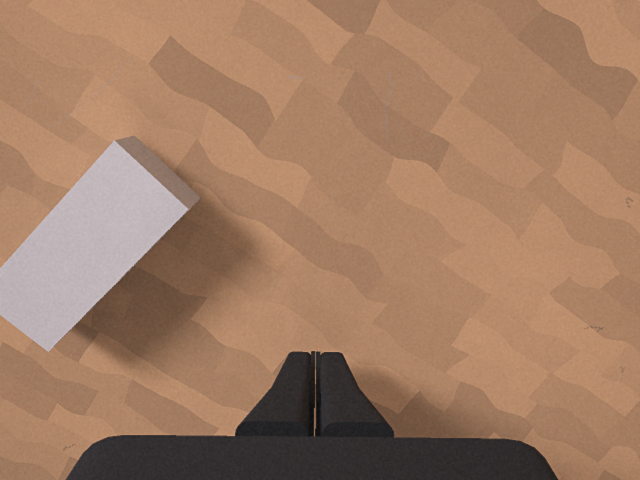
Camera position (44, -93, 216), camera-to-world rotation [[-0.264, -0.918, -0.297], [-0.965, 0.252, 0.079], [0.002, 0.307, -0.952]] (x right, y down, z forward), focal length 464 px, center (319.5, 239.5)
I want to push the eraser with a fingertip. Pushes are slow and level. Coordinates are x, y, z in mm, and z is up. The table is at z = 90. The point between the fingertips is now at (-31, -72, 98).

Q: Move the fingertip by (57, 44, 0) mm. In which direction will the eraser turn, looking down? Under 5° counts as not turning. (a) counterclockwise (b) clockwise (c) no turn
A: a

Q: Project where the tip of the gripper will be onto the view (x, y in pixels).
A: (98, 224)

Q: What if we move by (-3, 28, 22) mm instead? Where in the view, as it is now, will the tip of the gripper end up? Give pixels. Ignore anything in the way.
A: (213, 452)

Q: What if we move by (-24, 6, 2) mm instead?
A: (317, 440)

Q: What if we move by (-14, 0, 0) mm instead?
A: (327, 406)

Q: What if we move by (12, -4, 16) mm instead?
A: (317, 360)
